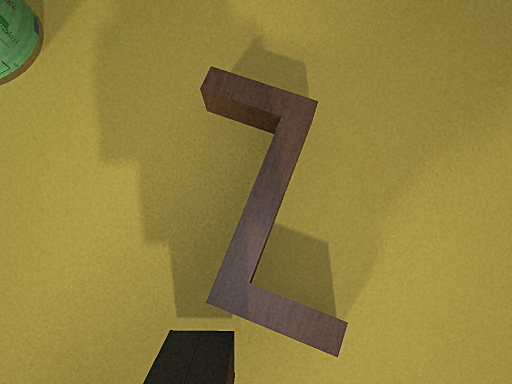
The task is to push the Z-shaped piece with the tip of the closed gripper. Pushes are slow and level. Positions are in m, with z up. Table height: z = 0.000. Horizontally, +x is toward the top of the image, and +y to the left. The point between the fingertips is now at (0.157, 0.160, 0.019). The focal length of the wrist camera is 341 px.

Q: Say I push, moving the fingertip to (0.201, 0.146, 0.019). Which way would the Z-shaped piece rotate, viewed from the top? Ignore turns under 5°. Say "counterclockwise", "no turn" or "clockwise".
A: no turn
